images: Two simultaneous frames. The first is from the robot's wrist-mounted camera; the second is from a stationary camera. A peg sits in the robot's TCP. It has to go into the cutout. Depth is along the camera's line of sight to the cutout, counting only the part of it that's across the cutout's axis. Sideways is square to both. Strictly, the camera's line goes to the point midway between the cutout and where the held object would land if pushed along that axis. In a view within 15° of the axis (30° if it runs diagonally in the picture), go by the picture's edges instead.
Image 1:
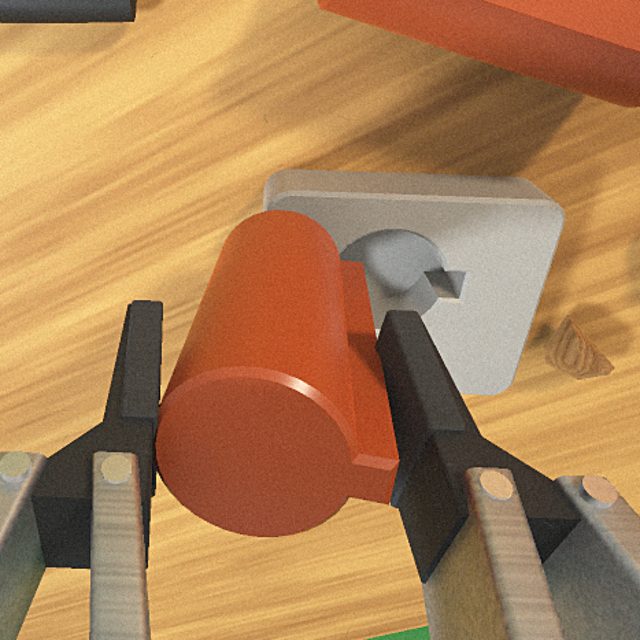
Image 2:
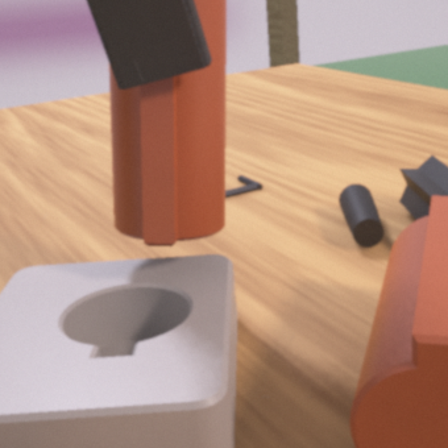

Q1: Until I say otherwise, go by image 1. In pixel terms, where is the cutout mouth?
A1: (386, 283)
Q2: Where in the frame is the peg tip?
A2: (279, 265)
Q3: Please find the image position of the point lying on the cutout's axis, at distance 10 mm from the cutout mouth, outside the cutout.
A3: (393, 299)
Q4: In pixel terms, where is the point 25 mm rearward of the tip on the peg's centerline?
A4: (273, 302)
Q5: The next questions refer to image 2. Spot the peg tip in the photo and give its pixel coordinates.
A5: (170, 228)
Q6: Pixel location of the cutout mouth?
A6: (126, 311)
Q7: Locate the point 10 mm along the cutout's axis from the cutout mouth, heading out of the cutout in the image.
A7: (121, 278)
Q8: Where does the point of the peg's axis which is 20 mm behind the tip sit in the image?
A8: (169, 164)
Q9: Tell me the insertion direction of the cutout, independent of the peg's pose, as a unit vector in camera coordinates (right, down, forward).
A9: [0.06, 0.93, 0.37]
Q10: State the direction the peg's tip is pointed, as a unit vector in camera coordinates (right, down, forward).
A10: [-0.03, 0.97, 0.25]
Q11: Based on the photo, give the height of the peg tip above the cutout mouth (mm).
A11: 10.9
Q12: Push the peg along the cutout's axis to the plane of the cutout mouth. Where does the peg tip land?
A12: (173, 259)
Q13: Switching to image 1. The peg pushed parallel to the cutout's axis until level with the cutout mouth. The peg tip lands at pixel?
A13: (276, 249)
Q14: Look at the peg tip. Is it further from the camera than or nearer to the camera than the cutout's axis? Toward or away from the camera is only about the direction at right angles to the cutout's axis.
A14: Nearer
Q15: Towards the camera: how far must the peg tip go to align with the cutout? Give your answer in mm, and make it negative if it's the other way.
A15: -21.5
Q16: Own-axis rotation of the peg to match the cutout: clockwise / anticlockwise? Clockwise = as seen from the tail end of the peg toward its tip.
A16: Anticlockwise
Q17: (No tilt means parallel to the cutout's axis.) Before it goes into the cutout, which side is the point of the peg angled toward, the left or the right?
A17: It's angled toward the right.
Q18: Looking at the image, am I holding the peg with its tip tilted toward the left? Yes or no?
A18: No
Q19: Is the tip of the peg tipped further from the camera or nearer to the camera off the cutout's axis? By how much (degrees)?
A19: 7 degrees further
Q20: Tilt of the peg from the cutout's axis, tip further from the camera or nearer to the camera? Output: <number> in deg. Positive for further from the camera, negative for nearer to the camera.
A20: 7
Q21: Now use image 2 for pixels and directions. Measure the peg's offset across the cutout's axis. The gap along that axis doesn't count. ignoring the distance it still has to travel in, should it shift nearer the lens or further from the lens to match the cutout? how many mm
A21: nearer the lens, 31.9 mm
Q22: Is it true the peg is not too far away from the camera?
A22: No
